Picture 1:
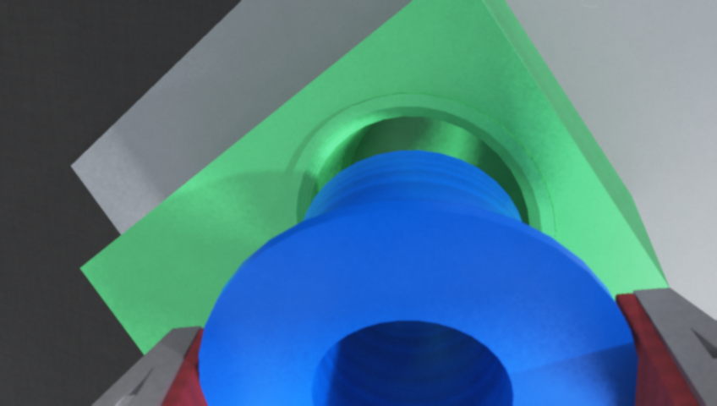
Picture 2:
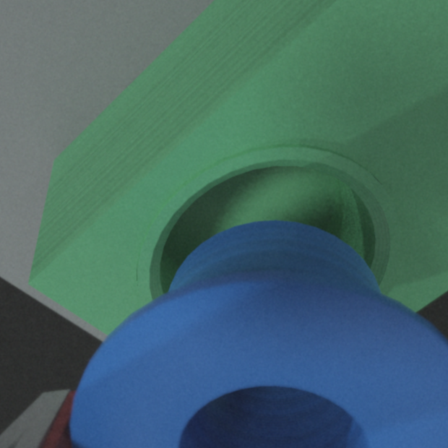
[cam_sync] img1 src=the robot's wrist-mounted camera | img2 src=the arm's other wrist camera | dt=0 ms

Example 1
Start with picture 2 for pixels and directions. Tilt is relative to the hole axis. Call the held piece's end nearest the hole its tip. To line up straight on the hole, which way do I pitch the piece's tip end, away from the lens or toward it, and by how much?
Toward the lens, 12.4°
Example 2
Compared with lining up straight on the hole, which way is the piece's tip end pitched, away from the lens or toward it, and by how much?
Away from the lens, 12.4°
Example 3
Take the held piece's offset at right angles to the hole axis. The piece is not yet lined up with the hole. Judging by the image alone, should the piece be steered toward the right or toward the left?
Toward the right
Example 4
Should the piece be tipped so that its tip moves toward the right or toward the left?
Its tip should move toward the left.
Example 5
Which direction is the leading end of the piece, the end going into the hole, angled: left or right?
right
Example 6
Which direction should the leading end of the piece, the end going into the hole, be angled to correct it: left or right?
left
